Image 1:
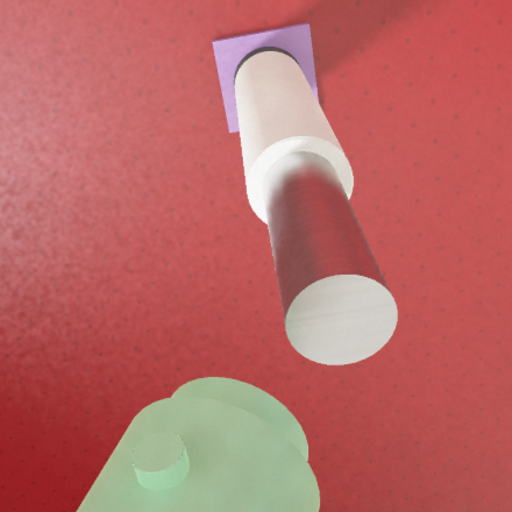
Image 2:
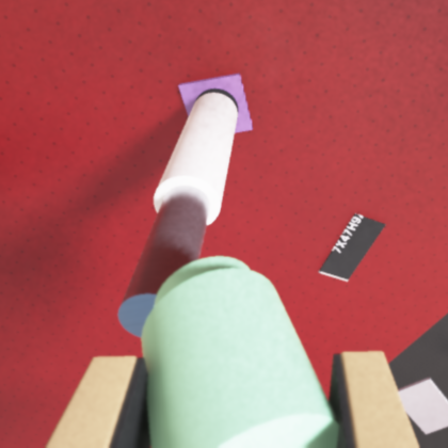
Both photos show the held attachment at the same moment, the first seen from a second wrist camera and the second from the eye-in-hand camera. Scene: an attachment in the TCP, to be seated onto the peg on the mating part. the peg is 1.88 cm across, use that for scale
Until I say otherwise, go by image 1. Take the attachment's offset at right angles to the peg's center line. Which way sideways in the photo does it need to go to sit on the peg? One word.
right
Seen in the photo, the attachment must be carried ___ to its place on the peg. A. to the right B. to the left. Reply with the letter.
A
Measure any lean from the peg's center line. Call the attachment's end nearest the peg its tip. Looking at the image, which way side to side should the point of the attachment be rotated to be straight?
Left
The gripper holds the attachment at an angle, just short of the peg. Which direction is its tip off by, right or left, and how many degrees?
Right, 20.1 degrees
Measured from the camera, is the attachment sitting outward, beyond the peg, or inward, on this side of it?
Outward
